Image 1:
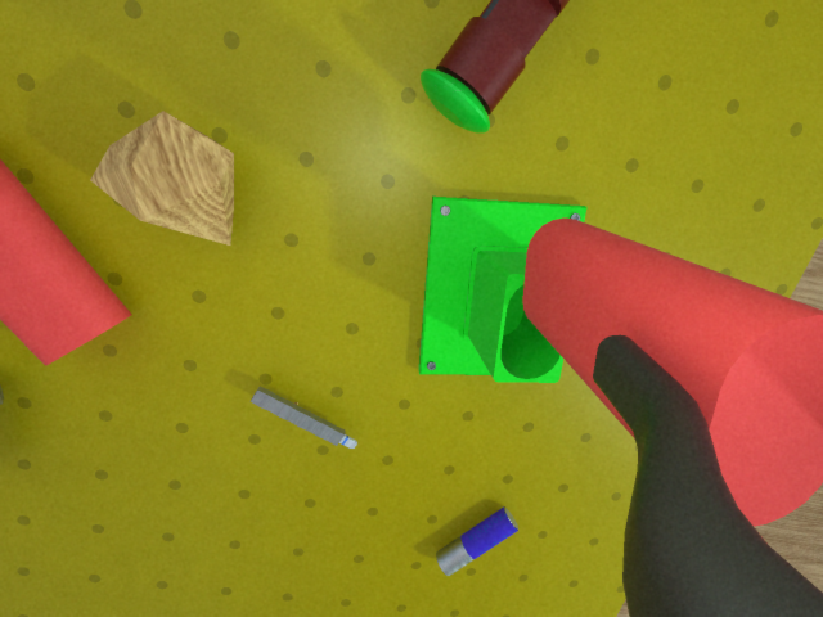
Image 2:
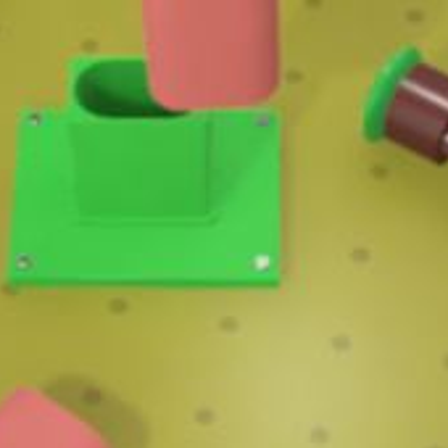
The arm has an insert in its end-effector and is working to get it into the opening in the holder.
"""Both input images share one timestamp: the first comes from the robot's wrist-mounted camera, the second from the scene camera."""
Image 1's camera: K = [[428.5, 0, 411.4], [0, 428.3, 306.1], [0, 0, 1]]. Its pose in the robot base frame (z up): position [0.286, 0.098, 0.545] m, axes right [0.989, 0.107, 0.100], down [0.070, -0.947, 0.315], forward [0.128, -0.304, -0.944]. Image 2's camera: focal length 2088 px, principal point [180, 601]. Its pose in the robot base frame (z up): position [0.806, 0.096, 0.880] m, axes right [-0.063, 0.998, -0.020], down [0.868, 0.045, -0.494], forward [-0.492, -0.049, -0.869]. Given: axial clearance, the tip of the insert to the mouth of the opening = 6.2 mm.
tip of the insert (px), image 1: [557, 275]
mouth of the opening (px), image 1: [534, 331]
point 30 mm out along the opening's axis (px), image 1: [570, 366]
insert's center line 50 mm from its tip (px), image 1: [640, 335]
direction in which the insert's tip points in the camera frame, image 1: [-0.08, -0.35, 0.93]
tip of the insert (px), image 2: [214, 80]
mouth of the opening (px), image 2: [139, 88]
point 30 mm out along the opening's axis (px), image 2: [135, 16]
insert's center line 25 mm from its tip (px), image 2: [211, 18]
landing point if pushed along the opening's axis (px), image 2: [214, 94]
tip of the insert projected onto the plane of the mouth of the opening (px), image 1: [550, 271]
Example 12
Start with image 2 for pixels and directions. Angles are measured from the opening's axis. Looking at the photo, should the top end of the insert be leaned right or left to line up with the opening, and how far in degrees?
Right, 2°
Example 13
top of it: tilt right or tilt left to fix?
right
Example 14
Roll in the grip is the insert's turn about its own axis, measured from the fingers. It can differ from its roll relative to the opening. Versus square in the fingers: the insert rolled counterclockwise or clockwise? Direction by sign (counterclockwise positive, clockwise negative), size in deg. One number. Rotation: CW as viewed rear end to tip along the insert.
0
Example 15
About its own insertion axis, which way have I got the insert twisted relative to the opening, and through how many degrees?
Counterclockwise, through 5 degrees.
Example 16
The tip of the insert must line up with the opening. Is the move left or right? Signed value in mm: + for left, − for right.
+23.1
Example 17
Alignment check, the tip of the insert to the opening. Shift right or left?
left
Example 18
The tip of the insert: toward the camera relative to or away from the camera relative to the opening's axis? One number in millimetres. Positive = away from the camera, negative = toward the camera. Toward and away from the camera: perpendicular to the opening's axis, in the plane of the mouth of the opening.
-3.3
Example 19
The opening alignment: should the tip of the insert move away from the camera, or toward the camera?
away
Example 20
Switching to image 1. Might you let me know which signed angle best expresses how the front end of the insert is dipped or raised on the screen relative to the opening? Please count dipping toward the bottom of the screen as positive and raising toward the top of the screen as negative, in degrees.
-2°
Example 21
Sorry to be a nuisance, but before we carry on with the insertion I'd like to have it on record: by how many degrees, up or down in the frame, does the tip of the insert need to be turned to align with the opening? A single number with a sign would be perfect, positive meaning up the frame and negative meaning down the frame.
-2°
